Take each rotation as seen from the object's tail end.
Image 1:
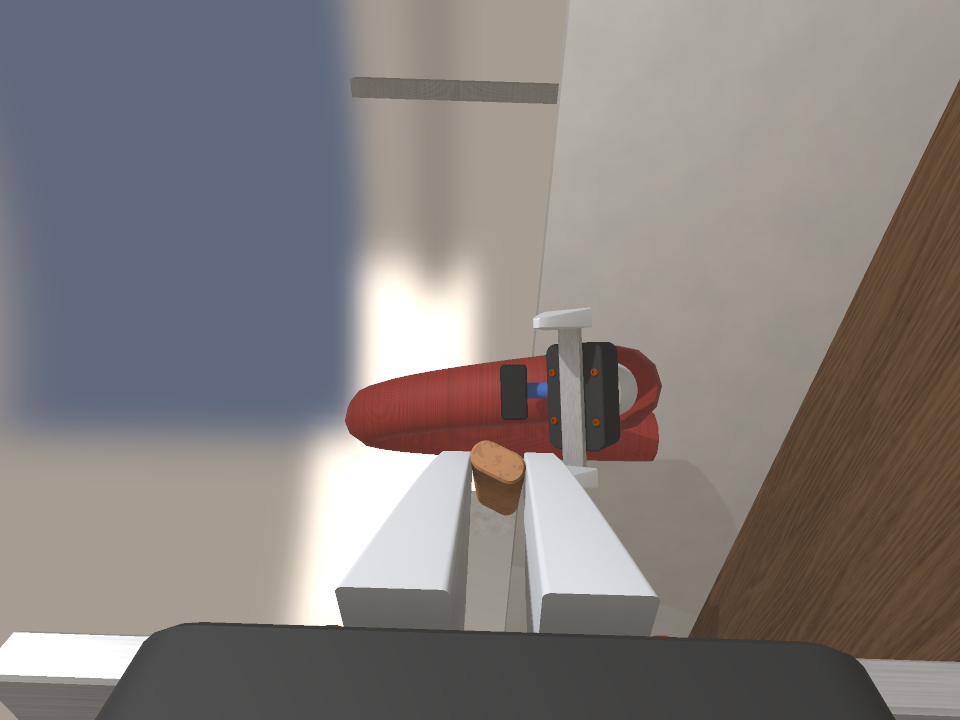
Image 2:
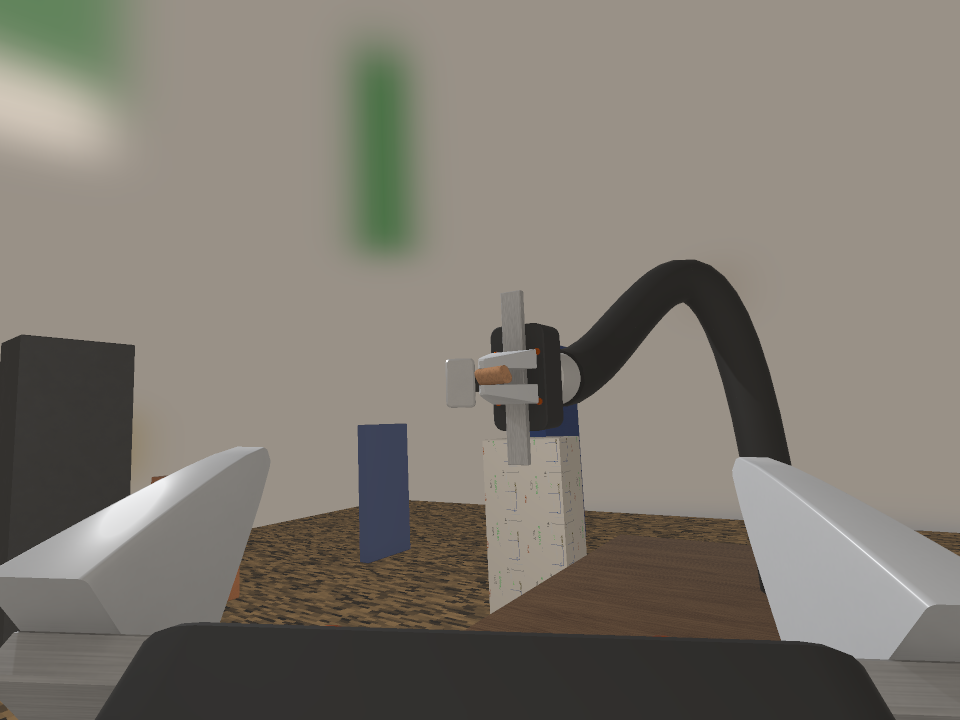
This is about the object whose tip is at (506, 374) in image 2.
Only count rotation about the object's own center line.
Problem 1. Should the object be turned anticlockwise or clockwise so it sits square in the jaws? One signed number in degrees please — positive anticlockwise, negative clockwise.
25
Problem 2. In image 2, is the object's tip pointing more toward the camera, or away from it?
toward
